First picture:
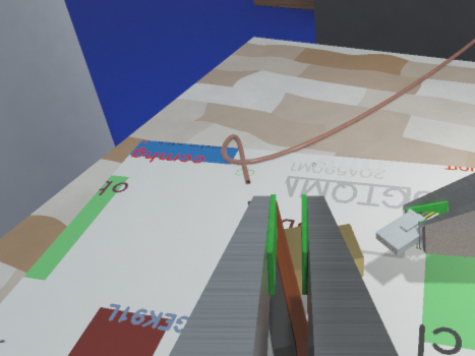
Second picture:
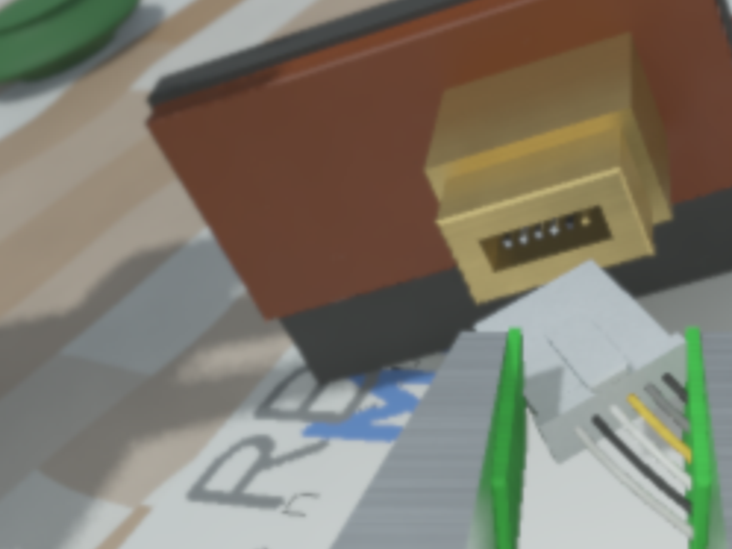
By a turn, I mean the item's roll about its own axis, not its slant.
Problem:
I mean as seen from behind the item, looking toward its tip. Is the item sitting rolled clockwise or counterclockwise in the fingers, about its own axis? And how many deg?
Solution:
counterclockwise, 22°
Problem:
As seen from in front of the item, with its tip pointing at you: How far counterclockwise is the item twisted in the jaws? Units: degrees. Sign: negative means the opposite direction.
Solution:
-22
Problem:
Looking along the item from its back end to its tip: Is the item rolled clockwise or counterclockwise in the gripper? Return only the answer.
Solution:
counterclockwise
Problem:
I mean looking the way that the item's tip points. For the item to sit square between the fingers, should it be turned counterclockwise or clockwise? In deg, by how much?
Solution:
clockwise, 22°
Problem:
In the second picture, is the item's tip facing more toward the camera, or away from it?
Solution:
away
